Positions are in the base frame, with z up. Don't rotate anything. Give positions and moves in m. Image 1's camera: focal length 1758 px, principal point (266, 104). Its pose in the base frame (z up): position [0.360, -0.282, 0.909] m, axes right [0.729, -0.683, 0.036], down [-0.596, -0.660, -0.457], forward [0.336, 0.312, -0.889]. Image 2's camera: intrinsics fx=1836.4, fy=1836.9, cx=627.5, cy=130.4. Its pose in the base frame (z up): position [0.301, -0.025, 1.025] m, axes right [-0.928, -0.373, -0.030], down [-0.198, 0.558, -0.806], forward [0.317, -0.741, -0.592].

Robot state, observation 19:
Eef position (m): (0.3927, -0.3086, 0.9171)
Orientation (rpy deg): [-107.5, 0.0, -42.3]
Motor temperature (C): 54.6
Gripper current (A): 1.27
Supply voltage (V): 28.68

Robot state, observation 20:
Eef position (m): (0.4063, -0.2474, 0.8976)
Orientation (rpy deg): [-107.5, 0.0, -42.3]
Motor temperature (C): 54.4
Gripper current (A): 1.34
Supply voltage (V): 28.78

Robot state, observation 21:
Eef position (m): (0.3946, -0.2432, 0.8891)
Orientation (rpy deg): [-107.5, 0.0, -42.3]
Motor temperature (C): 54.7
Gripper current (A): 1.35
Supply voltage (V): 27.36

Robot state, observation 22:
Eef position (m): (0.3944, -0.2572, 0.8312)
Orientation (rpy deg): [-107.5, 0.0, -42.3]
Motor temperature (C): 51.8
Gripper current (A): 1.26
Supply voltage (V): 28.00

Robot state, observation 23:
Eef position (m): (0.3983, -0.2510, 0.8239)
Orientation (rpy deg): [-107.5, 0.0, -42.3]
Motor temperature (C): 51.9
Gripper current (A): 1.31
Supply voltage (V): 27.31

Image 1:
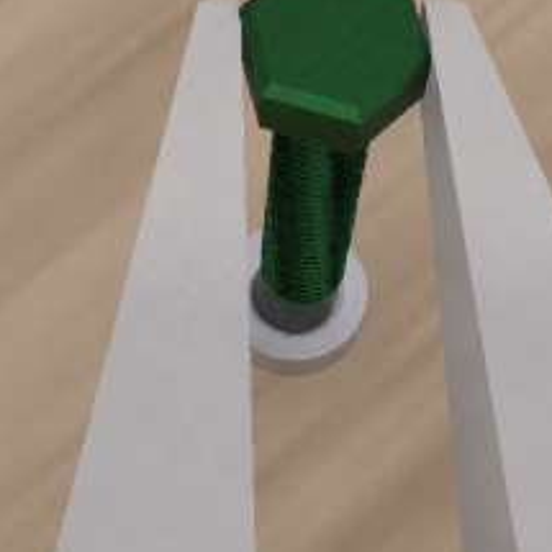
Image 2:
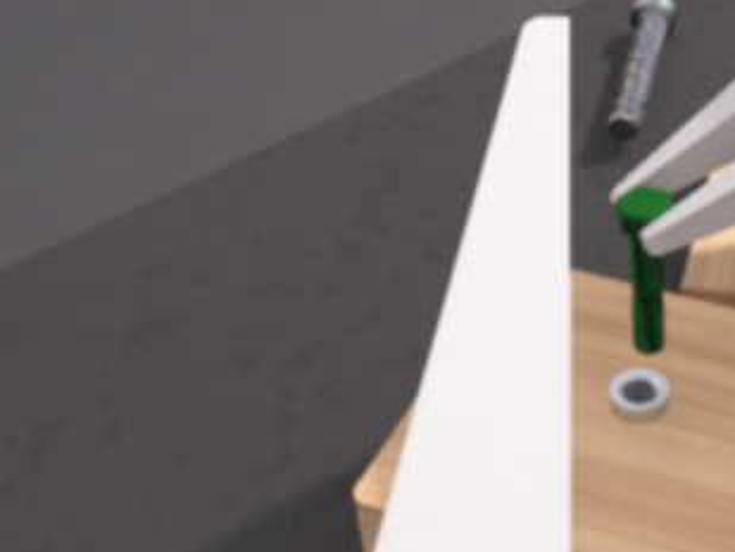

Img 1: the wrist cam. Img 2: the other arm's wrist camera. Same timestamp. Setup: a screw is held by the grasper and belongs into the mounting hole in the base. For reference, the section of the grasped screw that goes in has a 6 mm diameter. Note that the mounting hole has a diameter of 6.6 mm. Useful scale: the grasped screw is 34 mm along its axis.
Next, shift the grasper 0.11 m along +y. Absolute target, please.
(0.3983, -0.1410, 0.8239)

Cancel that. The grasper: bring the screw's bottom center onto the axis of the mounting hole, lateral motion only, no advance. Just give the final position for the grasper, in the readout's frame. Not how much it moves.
(0.3999, -0.2493, 0.8239)
